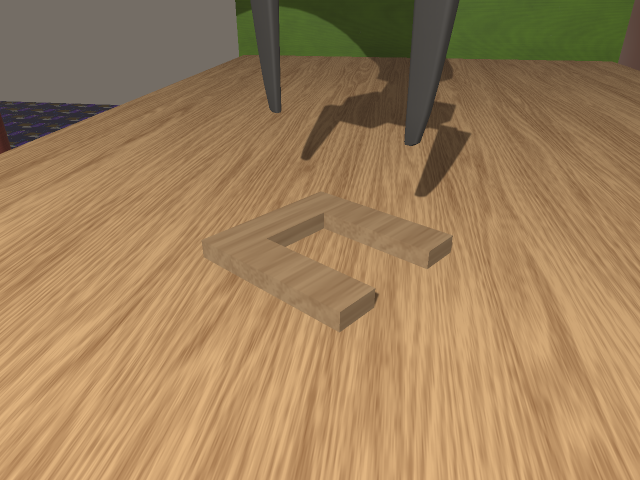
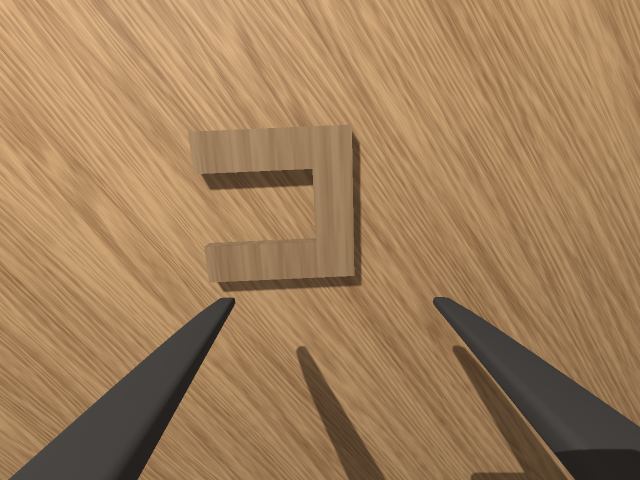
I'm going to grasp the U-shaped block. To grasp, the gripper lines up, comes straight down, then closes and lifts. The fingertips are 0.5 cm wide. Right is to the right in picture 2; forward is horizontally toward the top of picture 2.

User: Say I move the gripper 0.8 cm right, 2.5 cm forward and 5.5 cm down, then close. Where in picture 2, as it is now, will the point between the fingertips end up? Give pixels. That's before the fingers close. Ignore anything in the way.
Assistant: [341, 232]

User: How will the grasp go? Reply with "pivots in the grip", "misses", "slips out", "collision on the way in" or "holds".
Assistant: holds

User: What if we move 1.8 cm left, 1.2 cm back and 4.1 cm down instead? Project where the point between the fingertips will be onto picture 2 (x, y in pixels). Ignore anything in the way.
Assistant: [303, 291]

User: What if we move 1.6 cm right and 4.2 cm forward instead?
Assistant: [367, 222]

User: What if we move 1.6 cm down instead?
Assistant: [332, 288]

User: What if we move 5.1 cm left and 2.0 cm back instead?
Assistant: [239, 336]
